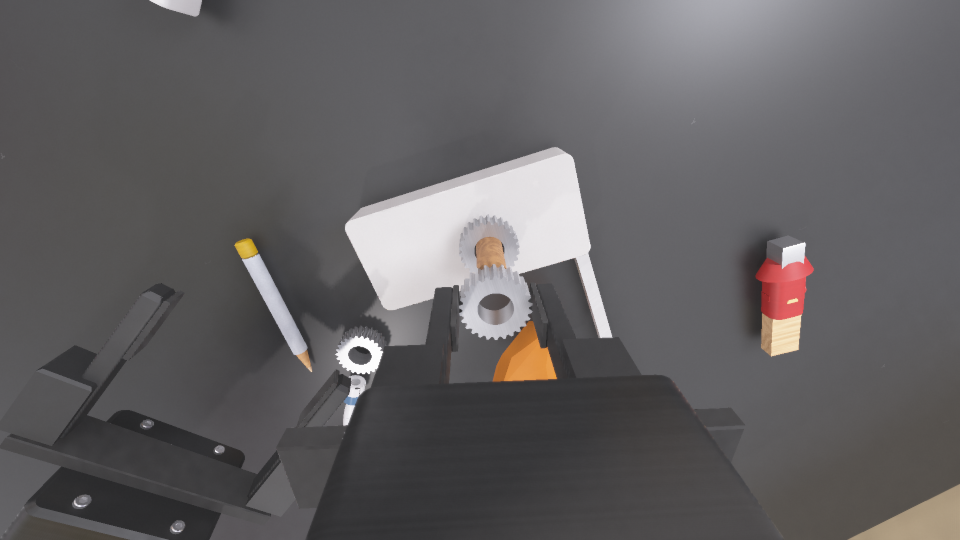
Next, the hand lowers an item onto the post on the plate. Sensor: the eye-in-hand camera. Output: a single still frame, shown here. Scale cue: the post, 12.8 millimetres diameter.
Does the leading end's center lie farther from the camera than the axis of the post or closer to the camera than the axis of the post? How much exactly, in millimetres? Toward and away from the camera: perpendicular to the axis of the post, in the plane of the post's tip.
9 mm farther
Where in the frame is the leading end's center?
(494, 295)
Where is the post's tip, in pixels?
(492, 275)
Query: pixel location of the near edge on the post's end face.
(490, 261)
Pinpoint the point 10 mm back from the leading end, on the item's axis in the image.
(495, 307)
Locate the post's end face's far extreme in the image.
(494, 288)
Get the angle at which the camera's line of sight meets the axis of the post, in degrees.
26
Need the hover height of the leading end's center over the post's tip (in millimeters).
1
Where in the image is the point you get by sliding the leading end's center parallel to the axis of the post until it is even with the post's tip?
(494, 294)
